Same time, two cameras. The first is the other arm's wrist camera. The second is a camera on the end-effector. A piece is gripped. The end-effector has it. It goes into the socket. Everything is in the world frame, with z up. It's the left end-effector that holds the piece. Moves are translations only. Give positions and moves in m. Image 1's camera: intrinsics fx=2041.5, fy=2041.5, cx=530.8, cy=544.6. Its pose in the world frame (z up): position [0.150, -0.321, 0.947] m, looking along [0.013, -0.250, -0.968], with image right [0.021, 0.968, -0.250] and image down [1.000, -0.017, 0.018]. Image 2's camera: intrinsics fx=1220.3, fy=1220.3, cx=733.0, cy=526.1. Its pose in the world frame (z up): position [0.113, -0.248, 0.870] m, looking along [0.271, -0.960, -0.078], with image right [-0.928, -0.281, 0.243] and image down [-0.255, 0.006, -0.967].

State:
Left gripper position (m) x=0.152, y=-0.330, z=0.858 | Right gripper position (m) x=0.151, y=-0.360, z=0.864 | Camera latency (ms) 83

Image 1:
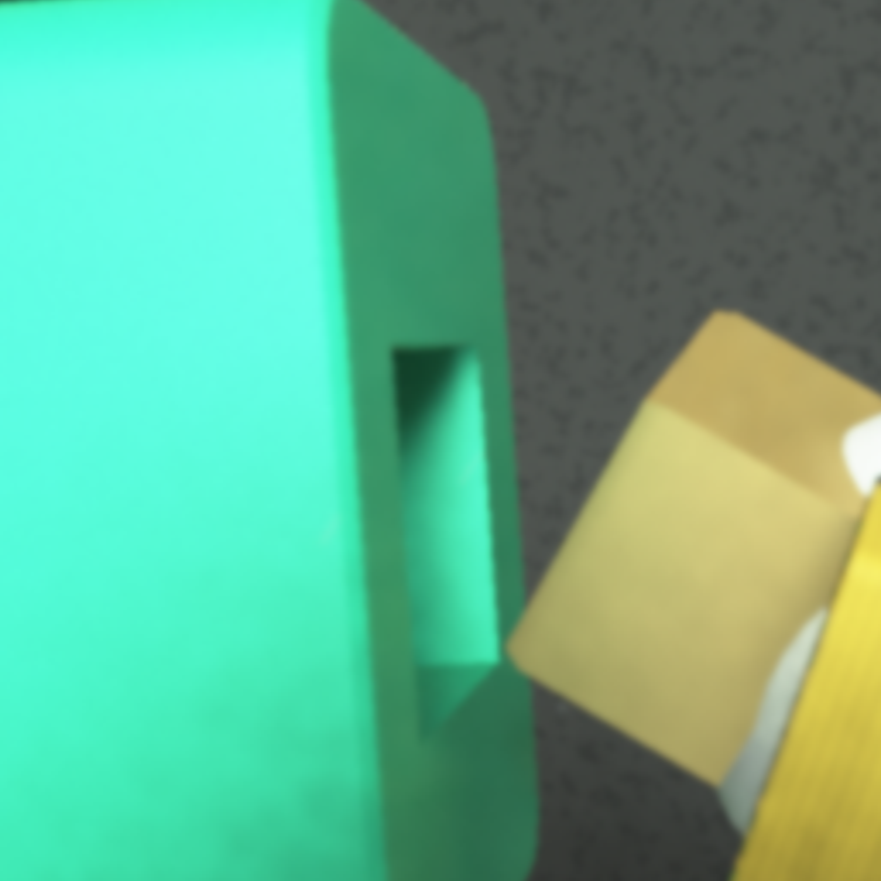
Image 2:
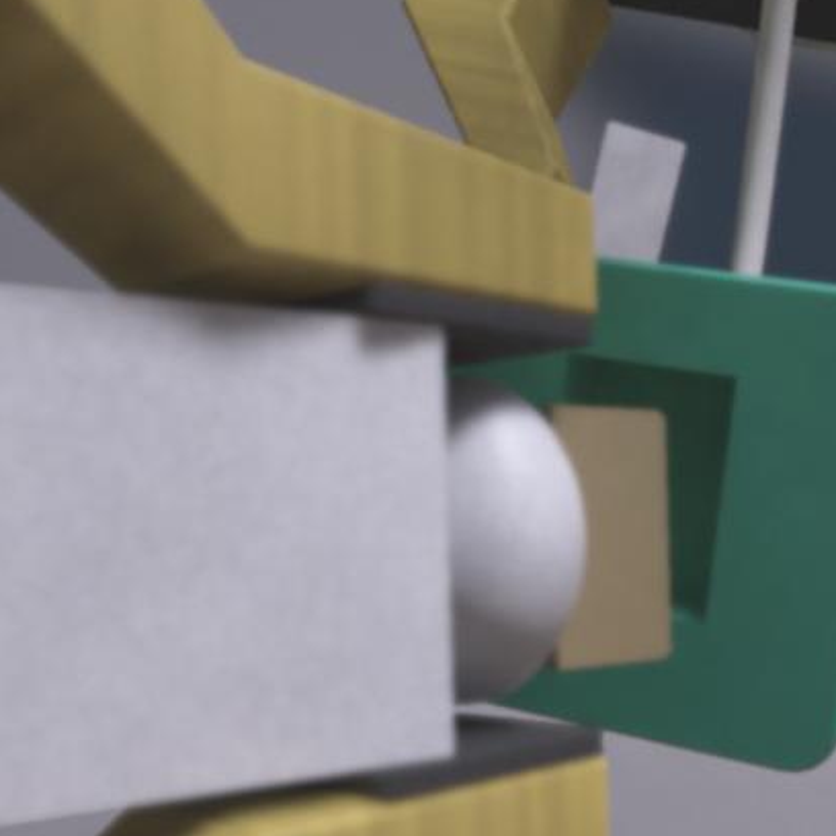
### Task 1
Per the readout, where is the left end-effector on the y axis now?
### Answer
-0.330
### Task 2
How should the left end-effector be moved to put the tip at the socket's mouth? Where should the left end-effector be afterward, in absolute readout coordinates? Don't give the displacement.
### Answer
x=0.154, y=-0.337, z=0.861
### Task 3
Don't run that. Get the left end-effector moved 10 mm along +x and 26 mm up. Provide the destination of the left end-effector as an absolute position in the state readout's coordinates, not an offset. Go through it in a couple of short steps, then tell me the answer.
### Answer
Now at x=0.152, y=-0.330, z=0.858
Move by x=0.010, y=0.000, z=0.026
x: 0.152 + 0.010 = 0.162
y: -0.330 + 0.000 = -0.330
z: 0.858 + 0.026 = 0.884
Answer: x=0.162, y=-0.330, z=0.884
